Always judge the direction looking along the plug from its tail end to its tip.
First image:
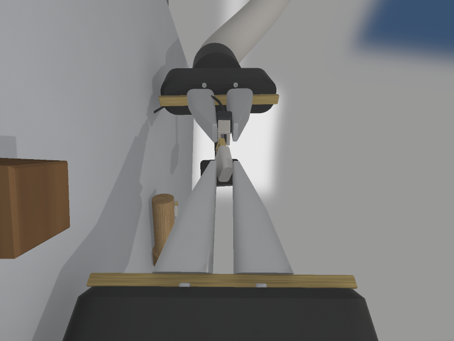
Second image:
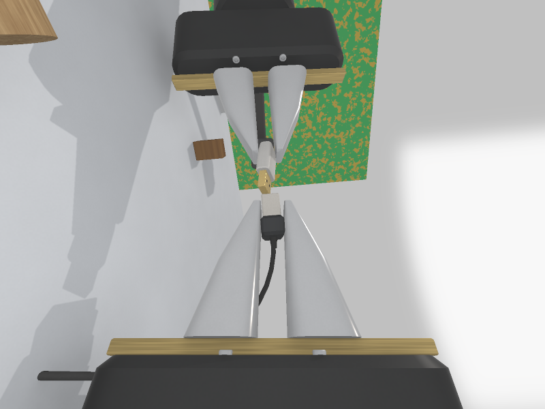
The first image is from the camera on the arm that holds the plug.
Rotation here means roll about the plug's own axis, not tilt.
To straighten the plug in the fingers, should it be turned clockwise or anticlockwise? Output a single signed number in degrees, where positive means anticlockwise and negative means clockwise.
16
